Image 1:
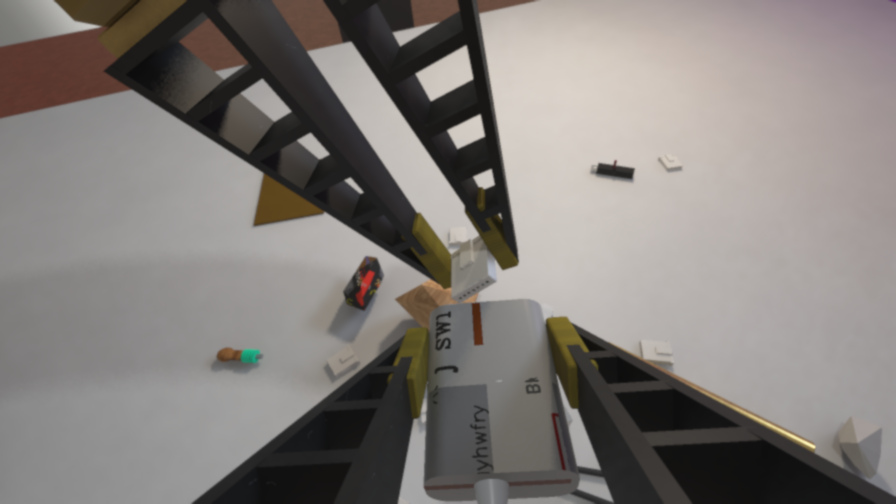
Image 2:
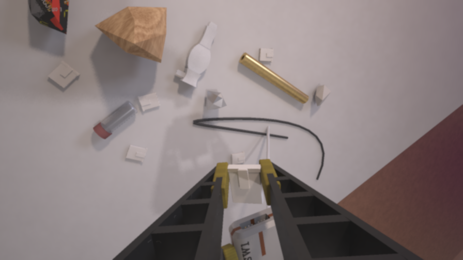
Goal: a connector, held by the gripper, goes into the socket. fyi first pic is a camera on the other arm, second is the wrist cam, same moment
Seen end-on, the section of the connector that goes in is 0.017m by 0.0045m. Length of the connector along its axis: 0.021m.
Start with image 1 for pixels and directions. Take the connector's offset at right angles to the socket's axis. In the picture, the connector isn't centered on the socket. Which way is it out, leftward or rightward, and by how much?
Leftward, 1.0 mm
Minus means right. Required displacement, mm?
-1.0 mm
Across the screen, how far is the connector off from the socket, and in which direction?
1.0 mm to the left
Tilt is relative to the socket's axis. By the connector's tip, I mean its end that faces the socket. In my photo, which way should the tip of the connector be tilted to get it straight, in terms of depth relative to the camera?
Toward the camera
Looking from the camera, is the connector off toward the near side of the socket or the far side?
Far side
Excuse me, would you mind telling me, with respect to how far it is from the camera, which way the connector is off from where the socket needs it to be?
Too far from the camera
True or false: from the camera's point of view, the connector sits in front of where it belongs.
False
